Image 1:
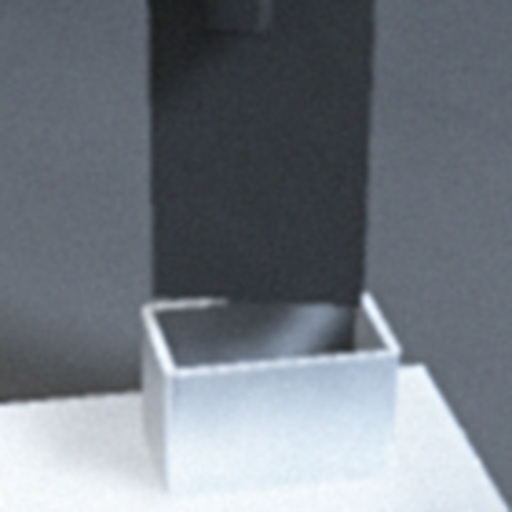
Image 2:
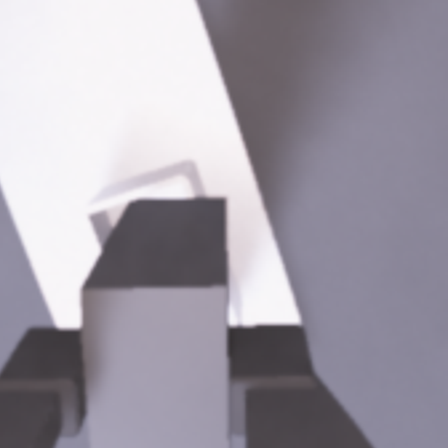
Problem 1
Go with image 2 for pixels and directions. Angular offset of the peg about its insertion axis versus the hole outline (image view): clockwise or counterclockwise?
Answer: clockwise

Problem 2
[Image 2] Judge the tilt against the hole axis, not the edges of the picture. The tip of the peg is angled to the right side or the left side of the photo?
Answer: It is angled to the left side.

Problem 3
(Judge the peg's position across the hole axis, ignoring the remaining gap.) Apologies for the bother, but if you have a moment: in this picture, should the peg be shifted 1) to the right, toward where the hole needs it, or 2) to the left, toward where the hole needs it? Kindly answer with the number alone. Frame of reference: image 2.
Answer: 2

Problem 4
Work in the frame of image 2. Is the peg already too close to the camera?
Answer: Yes
